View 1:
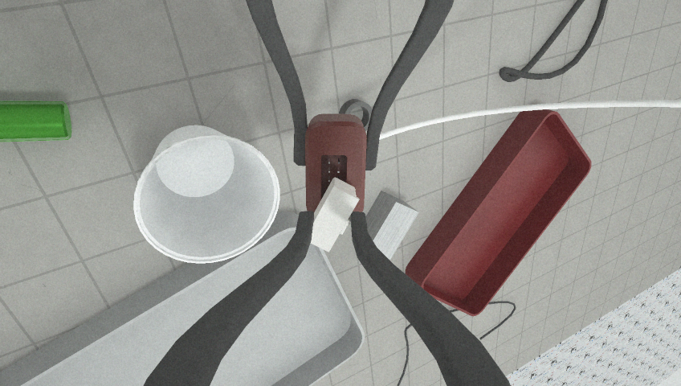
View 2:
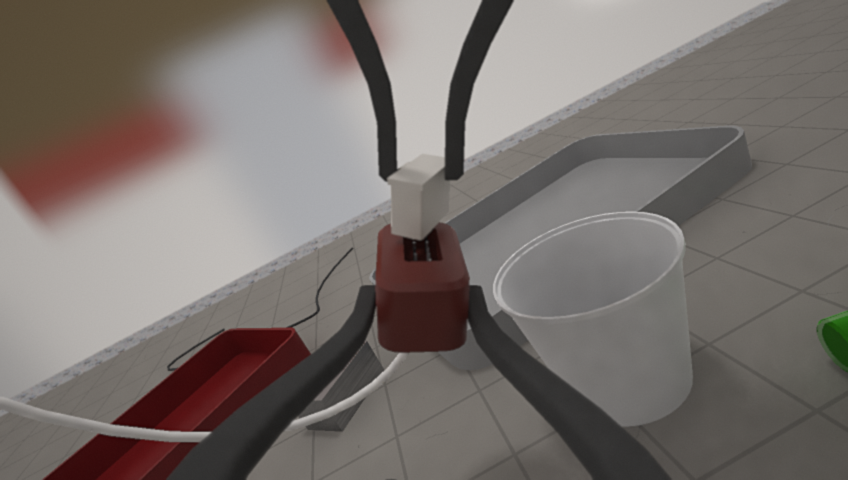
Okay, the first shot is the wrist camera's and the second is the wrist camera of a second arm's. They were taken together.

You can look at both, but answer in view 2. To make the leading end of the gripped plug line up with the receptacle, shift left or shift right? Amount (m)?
0.0000 m
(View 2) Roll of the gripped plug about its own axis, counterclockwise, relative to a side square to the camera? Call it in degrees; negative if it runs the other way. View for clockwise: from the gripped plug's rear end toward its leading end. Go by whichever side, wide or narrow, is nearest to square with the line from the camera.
-24
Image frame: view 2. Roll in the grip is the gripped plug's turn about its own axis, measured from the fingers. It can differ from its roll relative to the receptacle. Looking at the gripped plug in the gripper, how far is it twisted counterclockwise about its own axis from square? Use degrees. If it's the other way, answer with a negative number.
-27
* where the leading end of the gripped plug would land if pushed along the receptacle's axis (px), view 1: (332, 202)
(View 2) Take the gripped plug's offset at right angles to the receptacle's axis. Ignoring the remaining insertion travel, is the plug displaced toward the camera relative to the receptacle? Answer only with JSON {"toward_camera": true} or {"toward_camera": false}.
{"toward_camera": false}
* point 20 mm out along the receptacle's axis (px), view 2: (421, 183)
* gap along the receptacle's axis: 0.0033 m
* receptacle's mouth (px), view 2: (421, 243)
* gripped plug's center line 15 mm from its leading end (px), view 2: (422, 179)
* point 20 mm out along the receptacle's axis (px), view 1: (333, 198)
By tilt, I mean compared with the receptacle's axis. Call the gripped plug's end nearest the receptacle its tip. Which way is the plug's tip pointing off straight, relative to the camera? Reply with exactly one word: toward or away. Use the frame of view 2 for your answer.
away
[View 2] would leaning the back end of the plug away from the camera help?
yes
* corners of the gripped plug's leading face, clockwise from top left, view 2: (390, 234), (421, 205), (449, 211), (421, 241)
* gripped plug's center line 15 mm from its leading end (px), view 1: (331, 216)
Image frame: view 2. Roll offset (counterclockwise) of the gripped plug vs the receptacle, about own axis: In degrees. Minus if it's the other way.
-27
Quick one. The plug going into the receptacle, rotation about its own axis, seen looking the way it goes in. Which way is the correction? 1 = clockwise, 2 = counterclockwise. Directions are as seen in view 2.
2
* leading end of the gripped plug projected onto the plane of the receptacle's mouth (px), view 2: (421, 231)
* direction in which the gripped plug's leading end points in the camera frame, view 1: [0.00, -0.28, 0.96]
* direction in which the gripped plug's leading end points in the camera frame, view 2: [-0.02, 0.88, 0.47]
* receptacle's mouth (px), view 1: (333, 182)
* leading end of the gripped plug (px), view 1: (332, 205)
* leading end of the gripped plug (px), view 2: (421, 222)
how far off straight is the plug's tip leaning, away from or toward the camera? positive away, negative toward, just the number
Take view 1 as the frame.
+4°
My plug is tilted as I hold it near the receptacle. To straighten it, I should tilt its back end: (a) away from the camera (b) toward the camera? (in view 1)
a
